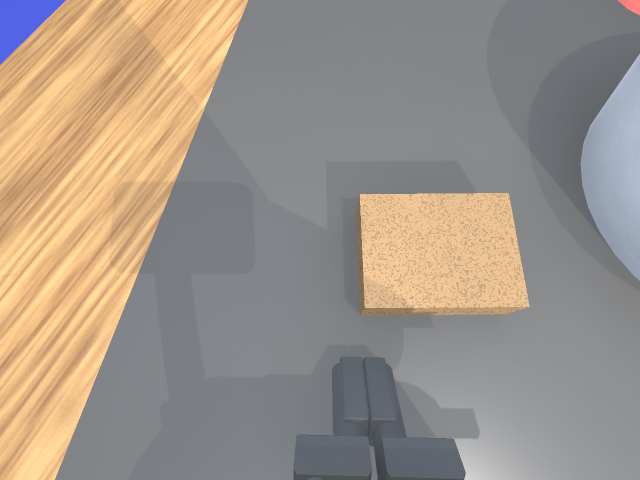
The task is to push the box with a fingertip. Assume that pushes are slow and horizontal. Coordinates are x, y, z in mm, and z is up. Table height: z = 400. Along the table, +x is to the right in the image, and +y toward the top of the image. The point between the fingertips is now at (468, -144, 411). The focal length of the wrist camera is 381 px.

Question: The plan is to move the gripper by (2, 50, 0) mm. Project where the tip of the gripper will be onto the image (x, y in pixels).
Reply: (363, 248)

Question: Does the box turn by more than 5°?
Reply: Yes.
